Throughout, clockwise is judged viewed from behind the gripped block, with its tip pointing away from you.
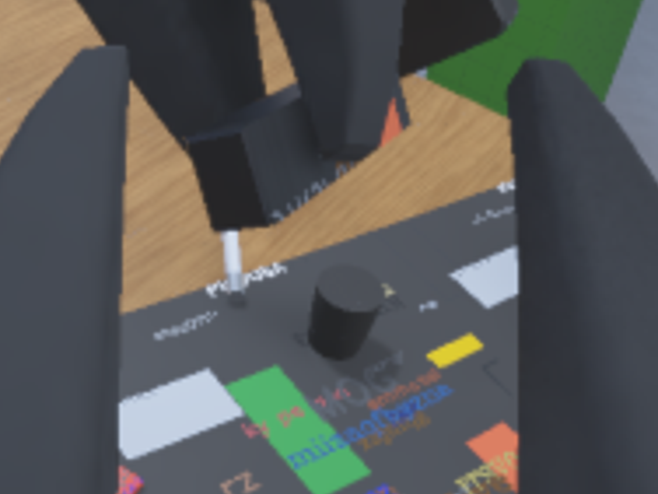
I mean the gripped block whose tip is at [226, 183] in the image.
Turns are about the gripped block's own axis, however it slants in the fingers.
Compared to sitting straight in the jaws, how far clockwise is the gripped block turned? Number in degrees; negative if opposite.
-12
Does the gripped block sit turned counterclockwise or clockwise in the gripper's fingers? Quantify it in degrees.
Counterclockwise, 12°
